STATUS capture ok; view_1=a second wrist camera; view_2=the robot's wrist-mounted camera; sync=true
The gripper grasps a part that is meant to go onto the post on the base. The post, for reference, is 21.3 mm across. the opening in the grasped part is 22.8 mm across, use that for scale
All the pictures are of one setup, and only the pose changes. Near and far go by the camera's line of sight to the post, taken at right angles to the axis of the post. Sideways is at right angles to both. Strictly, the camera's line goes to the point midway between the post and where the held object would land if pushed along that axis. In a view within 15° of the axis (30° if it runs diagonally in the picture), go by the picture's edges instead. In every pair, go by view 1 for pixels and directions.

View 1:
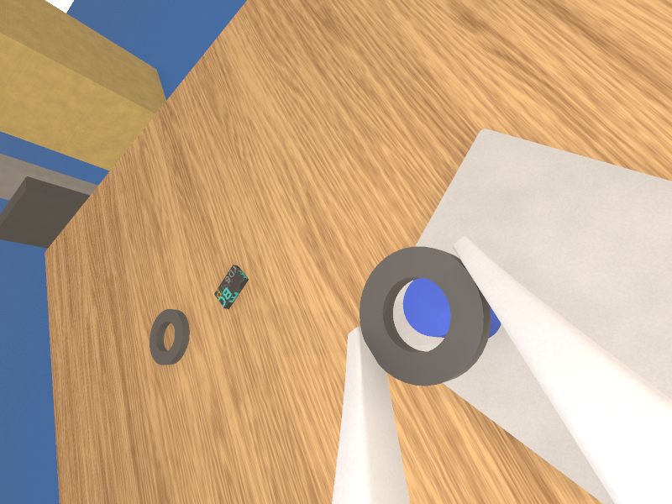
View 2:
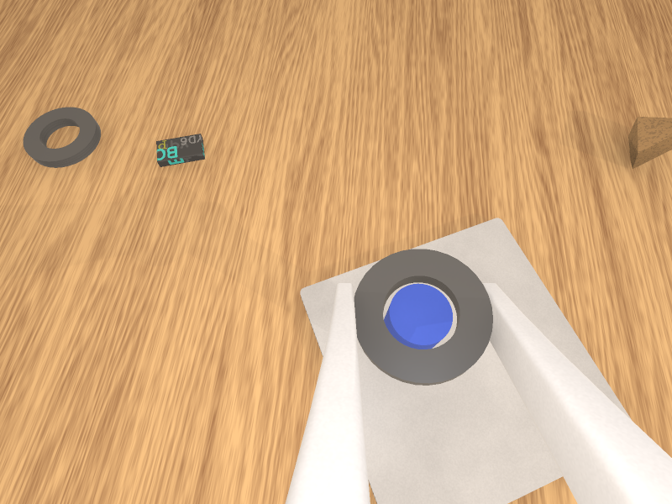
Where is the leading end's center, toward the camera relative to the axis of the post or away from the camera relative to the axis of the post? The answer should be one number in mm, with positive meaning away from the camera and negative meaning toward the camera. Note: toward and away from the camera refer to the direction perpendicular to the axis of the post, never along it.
-1

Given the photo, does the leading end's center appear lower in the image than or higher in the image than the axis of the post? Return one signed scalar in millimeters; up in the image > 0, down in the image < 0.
-4

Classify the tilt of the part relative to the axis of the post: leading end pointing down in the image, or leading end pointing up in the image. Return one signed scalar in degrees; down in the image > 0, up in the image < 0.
-6

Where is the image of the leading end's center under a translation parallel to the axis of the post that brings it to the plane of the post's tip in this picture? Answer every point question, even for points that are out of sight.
(433, 315)

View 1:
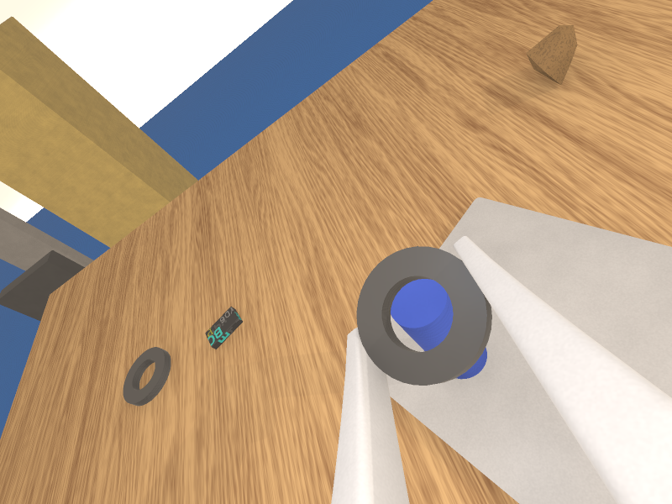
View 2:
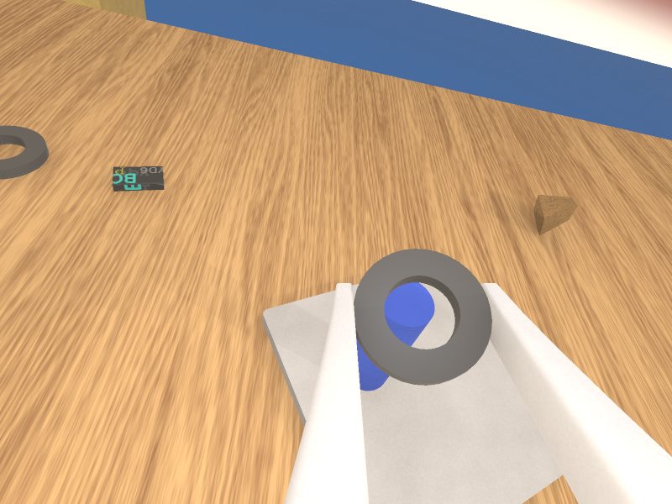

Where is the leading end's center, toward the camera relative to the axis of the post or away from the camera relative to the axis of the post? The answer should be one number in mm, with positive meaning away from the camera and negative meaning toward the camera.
-11

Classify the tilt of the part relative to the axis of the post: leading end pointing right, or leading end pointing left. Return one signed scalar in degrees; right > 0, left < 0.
14

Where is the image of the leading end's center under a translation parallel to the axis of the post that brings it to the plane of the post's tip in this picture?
(431, 325)

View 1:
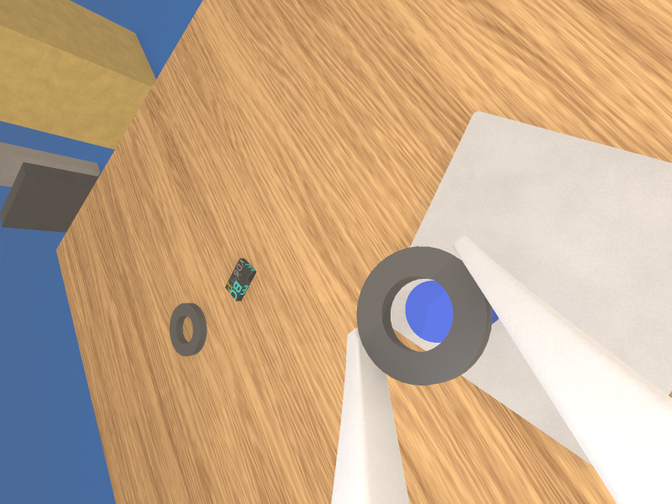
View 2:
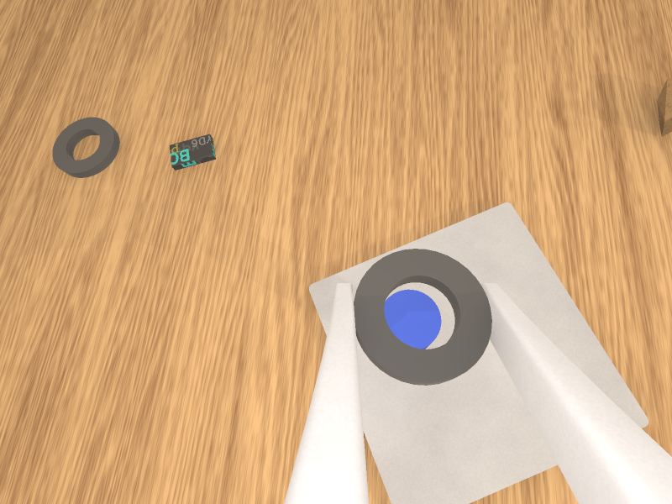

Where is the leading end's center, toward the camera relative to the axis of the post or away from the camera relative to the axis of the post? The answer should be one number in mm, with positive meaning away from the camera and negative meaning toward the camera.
-2

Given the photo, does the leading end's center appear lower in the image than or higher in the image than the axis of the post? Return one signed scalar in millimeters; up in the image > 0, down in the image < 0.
-1

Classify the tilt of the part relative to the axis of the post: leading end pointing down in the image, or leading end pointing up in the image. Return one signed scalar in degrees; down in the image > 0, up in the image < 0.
8

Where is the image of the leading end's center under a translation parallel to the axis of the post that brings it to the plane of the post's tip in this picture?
(439, 311)

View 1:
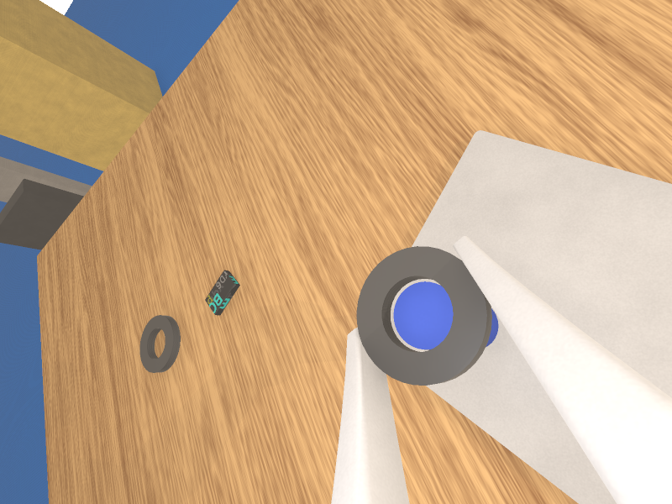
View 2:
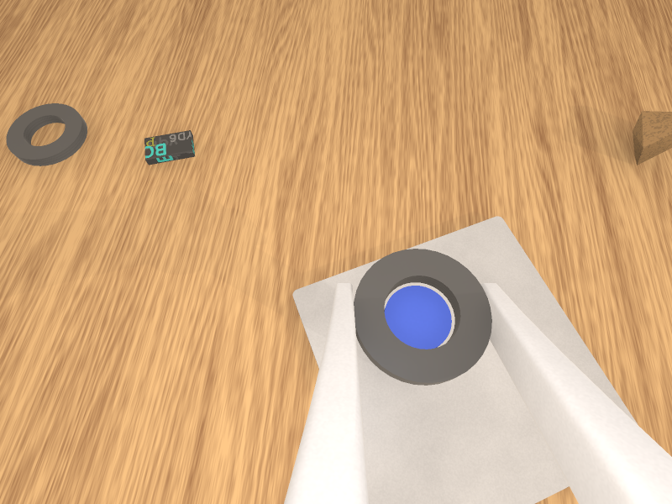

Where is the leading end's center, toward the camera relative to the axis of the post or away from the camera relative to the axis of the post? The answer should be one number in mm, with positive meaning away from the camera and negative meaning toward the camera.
0

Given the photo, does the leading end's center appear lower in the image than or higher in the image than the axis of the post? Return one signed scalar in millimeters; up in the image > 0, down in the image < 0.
0

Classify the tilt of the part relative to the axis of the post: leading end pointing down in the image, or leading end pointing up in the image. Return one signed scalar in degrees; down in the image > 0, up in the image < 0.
0

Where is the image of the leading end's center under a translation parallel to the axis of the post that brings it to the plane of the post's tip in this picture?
(424, 315)
